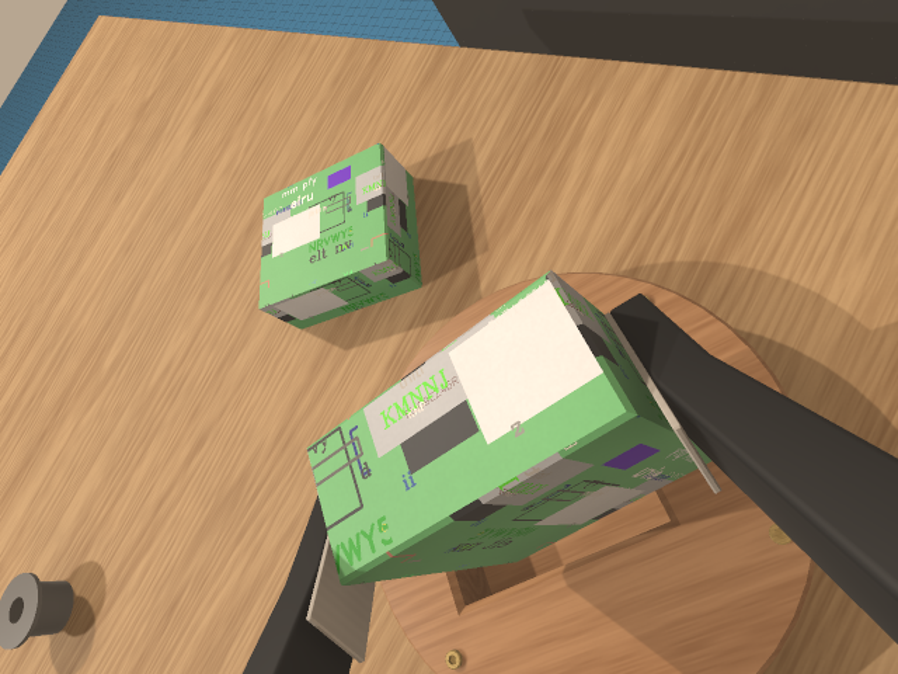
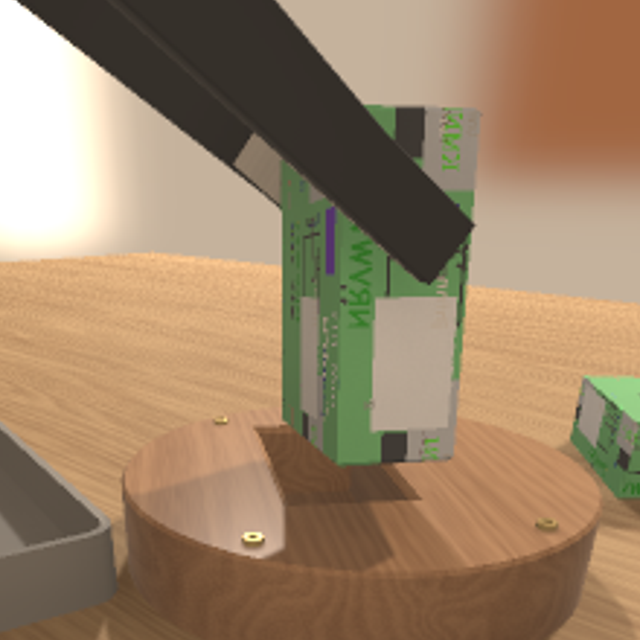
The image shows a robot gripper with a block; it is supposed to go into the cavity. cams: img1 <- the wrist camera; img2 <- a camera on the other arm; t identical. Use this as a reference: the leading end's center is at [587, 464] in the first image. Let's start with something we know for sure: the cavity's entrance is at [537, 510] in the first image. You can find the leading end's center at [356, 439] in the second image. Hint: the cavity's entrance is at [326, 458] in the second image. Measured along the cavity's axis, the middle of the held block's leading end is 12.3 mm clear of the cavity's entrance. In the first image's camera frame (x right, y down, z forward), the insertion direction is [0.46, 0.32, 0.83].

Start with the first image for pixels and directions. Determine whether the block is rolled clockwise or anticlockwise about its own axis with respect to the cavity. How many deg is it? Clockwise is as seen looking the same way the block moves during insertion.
anticlockwise, 3°

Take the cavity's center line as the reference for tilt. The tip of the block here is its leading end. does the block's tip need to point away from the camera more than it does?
yes

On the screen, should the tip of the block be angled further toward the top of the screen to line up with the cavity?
No

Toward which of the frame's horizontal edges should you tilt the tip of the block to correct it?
Toward the bottom edge

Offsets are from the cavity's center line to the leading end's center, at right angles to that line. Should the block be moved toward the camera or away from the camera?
away from the camera
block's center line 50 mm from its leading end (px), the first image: [493, 445]
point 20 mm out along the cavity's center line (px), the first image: [512, 505]
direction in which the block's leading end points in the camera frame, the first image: [0.56, 0.25, 0.79]
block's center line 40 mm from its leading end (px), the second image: [361, 273]
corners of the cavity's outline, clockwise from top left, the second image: [258, 427], [353, 424], [412, 497], [290, 502]
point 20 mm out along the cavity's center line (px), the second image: [329, 389]
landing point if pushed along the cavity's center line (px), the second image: [353, 483]
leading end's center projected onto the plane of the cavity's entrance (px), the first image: [598, 469]

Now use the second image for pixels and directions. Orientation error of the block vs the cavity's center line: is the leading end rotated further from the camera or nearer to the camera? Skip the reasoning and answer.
nearer
